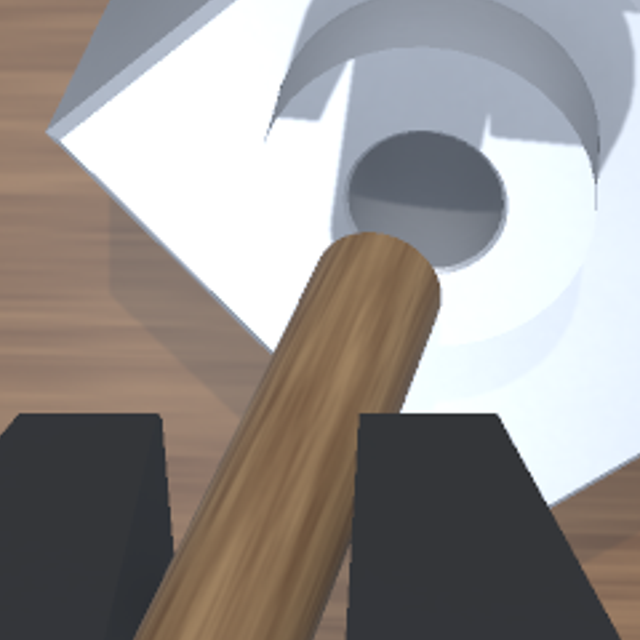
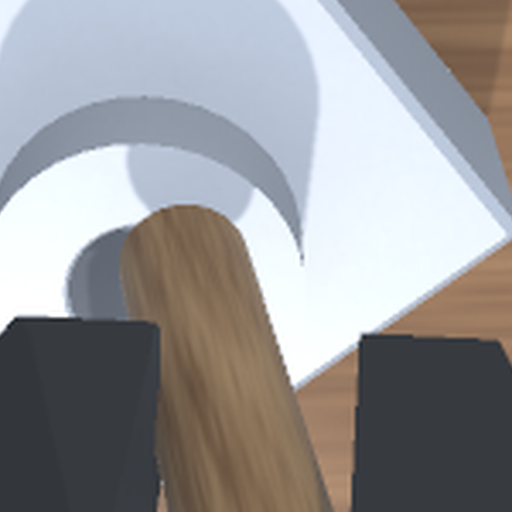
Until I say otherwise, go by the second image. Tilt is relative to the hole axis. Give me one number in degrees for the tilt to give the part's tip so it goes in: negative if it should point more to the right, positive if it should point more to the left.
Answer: -7°
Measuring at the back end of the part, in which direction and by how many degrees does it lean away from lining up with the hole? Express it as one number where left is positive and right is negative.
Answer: -7°
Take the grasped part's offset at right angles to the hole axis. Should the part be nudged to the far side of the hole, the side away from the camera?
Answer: Yes
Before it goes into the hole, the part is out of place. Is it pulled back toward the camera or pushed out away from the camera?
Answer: Pulled back
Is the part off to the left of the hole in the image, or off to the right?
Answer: It's off to the right.
